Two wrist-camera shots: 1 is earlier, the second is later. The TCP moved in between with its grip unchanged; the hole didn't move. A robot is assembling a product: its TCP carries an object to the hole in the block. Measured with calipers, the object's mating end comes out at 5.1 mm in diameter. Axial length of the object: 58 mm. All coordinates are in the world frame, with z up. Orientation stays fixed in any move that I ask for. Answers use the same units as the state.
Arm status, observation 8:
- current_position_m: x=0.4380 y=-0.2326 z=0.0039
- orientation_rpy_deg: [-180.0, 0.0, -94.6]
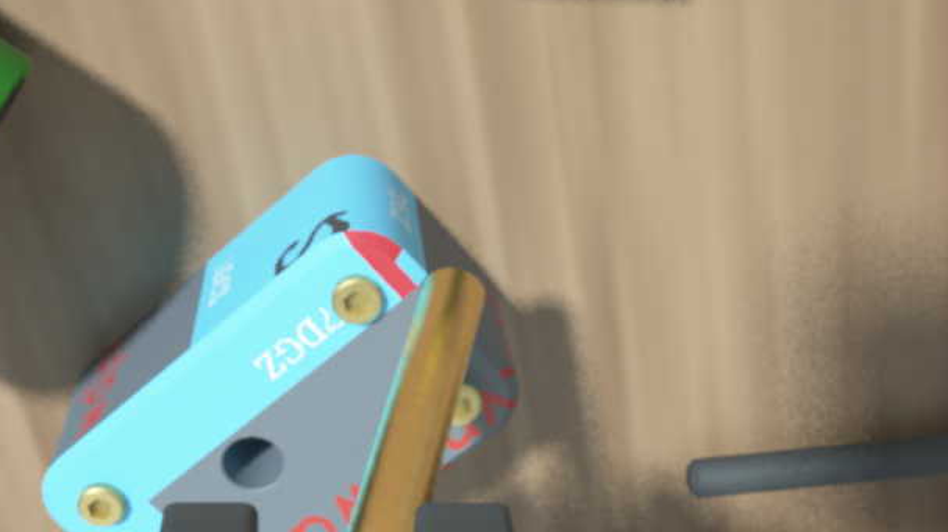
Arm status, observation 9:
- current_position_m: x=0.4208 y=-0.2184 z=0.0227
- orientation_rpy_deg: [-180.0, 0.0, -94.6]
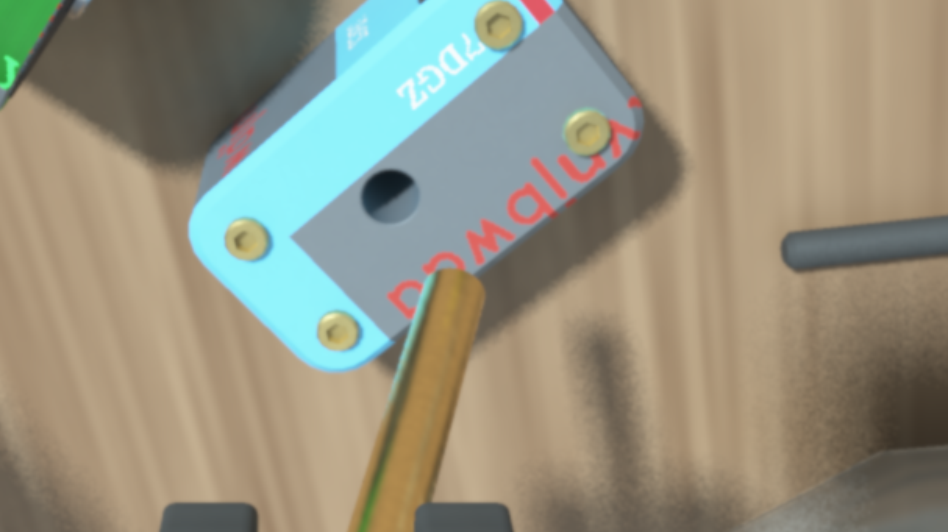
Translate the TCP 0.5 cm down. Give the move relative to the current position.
x=0.0000 y=0.0000 z=-0.0050
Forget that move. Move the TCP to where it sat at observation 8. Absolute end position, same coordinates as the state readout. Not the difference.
x=0.4380 y=-0.2326 z=0.0039
